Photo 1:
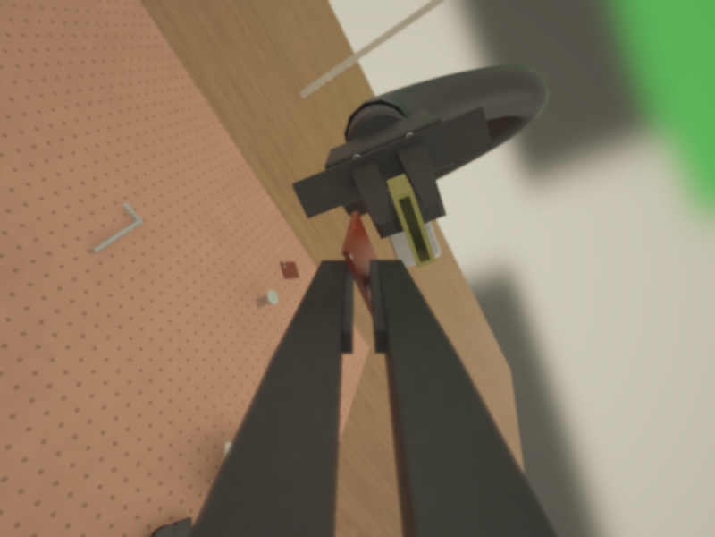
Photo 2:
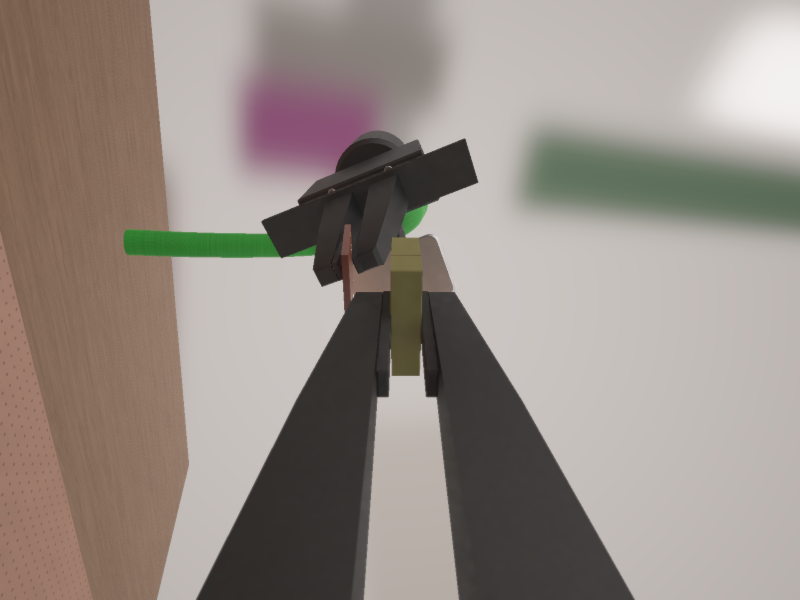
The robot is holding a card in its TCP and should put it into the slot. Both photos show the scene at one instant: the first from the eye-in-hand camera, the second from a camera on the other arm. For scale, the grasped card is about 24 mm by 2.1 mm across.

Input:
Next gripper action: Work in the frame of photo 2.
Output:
Swing the card's back end 5 deg right, pivoting on its leading end. Shift the card 17 mm right and 5 mm toward the camera. Then push it straight in.
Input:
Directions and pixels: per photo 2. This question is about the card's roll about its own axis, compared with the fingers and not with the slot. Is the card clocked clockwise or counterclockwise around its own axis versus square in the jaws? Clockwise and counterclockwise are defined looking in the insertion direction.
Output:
Counterclockwise
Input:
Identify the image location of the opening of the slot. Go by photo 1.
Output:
(415, 230)
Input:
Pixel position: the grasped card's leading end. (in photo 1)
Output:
(367, 241)
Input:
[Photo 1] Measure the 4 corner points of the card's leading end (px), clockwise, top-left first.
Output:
(352, 212), (357, 210), (381, 268), (376, 269)
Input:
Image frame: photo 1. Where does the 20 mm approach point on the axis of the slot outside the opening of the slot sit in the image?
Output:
(424, 254)
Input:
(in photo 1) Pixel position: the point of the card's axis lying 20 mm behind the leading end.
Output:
(363, 267)
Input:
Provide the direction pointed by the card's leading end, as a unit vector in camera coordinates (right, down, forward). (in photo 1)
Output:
[0.08, -0.47, 0.88]
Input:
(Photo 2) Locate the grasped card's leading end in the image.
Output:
(346, 293)
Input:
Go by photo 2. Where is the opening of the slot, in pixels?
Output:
(405, 285)
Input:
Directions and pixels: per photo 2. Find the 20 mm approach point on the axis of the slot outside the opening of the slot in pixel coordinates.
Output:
(404, 260)
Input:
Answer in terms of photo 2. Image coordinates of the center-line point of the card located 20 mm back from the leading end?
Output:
(348, 268)
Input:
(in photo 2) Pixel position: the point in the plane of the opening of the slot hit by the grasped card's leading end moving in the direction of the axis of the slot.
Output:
(346, 294)
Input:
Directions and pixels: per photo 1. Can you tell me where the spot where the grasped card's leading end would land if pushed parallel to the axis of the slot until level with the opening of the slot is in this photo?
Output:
(367, 240)
